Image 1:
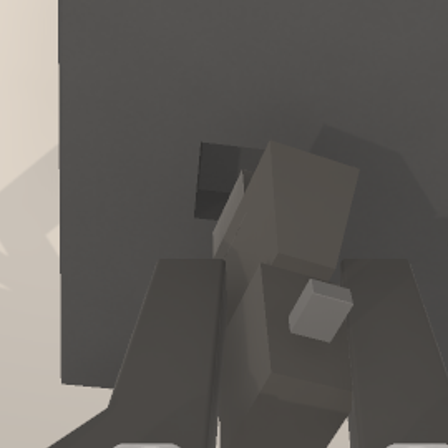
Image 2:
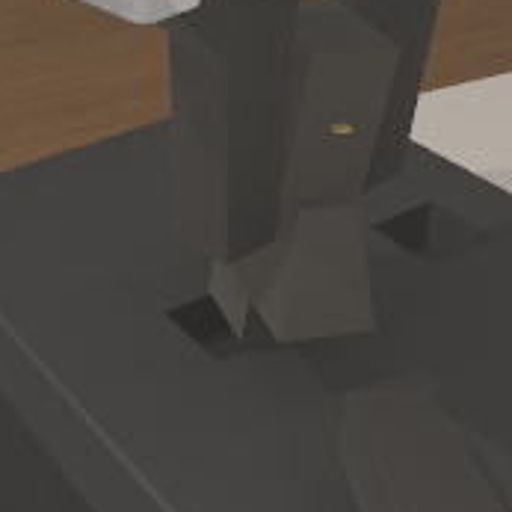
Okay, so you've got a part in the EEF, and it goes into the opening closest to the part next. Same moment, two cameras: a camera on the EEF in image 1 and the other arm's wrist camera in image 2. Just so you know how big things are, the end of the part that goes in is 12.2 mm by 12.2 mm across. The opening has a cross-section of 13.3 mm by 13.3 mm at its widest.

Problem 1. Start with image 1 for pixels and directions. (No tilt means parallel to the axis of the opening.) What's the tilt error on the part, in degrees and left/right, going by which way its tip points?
5° left
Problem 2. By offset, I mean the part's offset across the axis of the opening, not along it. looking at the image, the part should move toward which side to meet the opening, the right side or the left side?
the left side
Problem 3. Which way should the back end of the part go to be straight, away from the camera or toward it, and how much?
Toward the camera, 3 degrees.
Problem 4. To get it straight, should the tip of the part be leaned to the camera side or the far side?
Lean it 3° to the far side.
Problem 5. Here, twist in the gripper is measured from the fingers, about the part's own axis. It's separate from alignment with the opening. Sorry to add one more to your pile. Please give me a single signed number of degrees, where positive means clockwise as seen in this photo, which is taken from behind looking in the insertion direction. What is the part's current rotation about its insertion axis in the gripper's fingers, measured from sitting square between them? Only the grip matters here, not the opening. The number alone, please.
23
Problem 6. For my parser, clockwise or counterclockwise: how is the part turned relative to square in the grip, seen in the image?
clockwise
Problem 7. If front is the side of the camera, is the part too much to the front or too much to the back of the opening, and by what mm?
Too much to the back, 3.1 mm.
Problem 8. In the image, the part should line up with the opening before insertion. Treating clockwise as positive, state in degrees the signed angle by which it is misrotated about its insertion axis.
+15°
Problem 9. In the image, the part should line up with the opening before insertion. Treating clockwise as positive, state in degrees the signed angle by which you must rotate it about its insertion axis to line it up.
-15°
